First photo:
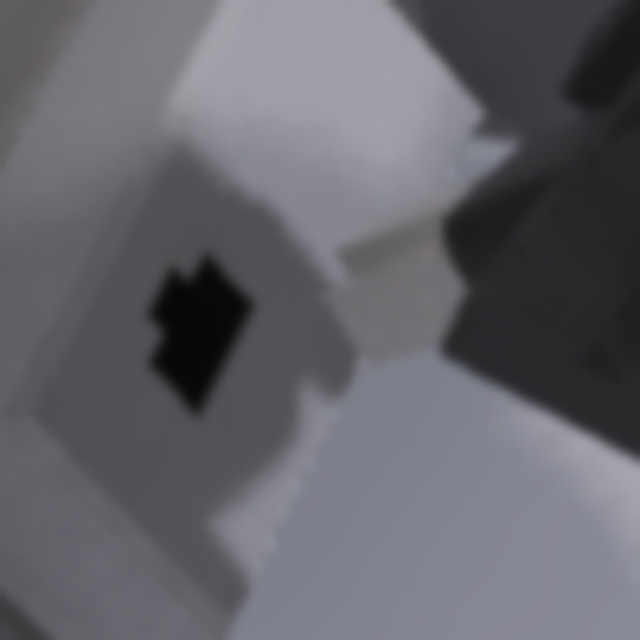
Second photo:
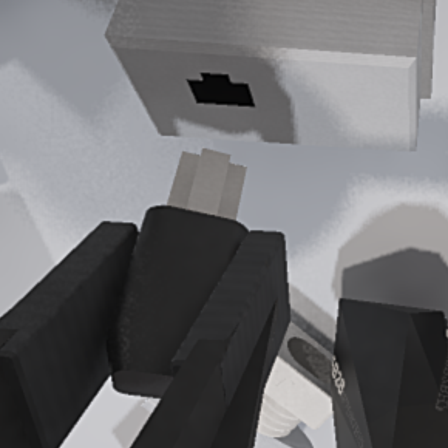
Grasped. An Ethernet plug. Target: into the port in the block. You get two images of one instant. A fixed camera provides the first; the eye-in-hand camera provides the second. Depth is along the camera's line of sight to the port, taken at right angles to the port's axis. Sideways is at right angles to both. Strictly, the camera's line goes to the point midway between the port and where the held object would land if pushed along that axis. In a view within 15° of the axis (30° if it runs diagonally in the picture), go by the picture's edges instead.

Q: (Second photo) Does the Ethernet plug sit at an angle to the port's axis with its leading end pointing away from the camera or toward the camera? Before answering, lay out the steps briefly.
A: If it were straight, the Ethernet plug would be seen about 58° from end-on
It's seen about 49° from end-on
Its back end leans 58 - 49 = 9° toward the camera, so its leading end points away from the camera
So: away
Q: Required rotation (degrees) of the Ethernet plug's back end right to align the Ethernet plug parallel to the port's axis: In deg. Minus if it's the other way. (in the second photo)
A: 0
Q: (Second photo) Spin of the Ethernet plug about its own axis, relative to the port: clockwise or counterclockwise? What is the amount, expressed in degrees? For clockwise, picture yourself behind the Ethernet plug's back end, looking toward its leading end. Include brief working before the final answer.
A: Across its leading end, its midline runs from x=180, y=161 to x=244, y=176
Matched to the port, that would run from x=181, y=168 to x=244, y=169
So it's rolled about 21° clockwise
So: 21 deg clockwise
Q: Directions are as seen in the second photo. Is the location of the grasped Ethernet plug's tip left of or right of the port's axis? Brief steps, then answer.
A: Leading end at x=213, y=169, port at x=221, y=93
Gap along the axis ≈ 17.9 mm
Pushed straight in, it lands at x=232, y=97
Its miss has a component of 11.1 px right
Scale that way ≈ 5.32 px/mm
Offset = 11.1 / 5.32 = 2.1 mm
So: right
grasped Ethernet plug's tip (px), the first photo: x=385, y=296
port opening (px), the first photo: x=201, y=334
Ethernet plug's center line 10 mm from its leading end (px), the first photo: x=478, y=261
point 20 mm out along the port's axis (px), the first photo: x=390, y=303
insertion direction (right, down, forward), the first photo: [-0.60, 0.09, 0.80]
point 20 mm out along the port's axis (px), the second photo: x=199, y=174
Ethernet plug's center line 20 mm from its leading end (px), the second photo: x=191, y=254
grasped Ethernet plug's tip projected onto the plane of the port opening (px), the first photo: x=218, y=324
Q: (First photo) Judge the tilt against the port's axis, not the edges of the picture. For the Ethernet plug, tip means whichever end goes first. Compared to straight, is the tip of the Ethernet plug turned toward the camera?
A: No
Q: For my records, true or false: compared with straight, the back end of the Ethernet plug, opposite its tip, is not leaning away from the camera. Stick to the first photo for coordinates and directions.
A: True
